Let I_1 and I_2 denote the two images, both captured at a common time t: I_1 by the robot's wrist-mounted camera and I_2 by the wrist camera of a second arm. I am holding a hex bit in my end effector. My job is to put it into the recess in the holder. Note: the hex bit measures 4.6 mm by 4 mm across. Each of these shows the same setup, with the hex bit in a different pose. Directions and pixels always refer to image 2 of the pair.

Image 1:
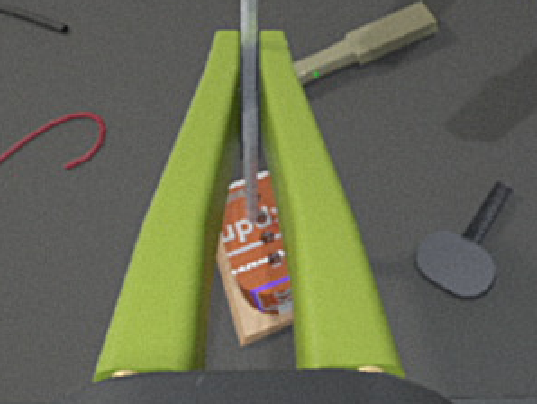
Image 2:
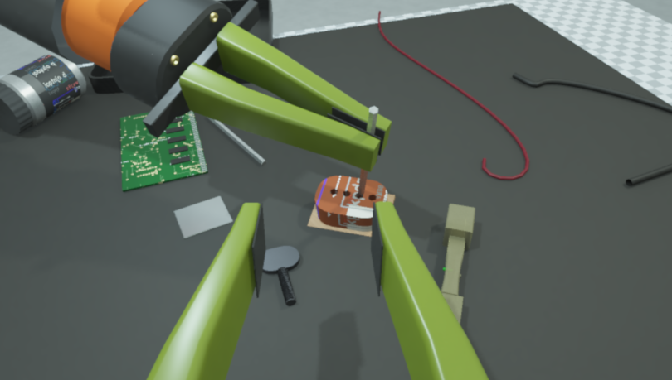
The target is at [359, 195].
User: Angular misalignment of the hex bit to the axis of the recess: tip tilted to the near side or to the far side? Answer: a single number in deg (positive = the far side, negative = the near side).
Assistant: 14.7

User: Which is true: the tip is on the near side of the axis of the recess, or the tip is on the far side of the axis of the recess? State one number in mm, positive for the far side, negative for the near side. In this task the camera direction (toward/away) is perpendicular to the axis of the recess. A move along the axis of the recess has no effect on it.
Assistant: 3
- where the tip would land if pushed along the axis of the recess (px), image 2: [361, 192]
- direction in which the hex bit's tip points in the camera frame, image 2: [-0.01, 0.44, 0.90]

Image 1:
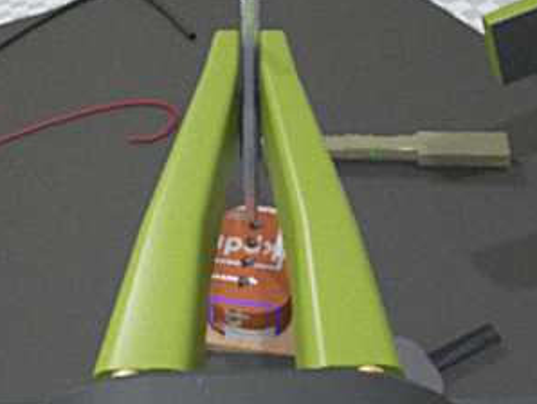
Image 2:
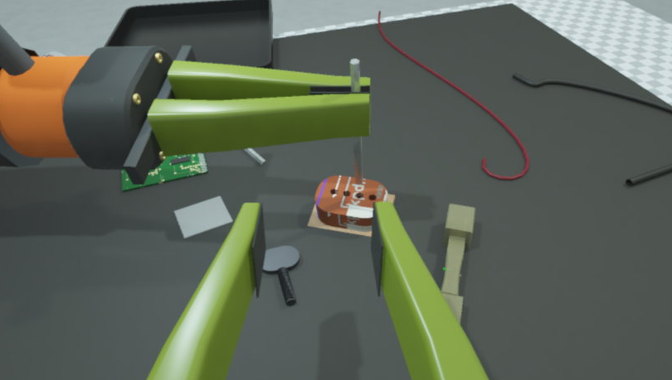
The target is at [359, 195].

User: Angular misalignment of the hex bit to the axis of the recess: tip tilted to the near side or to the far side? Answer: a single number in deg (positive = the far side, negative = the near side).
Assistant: 0.1

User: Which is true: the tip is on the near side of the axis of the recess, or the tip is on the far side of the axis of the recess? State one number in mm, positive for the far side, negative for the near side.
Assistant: 0
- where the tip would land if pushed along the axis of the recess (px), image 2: [359, 195]
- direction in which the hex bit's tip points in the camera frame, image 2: [0.07, 0.65, 0.76]
